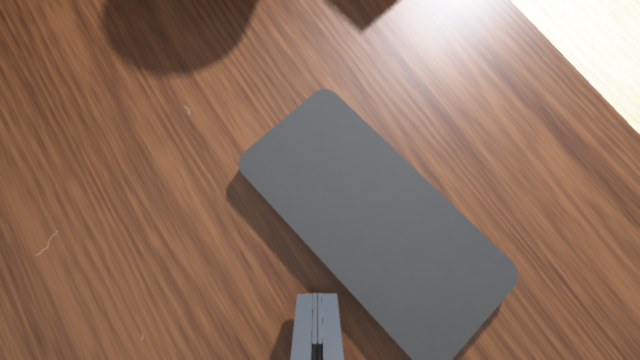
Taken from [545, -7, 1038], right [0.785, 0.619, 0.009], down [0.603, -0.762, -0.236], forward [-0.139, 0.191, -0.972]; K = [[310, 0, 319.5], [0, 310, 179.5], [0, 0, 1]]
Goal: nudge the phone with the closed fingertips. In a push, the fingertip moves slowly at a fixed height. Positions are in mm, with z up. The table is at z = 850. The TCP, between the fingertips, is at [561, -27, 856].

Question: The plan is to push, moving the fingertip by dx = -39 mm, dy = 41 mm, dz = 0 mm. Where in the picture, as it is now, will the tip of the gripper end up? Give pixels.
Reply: [309, 201]

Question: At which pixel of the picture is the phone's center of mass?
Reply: [371, 217]

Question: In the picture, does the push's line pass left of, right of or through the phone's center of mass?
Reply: Left of it

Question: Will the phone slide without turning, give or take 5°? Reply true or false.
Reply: false
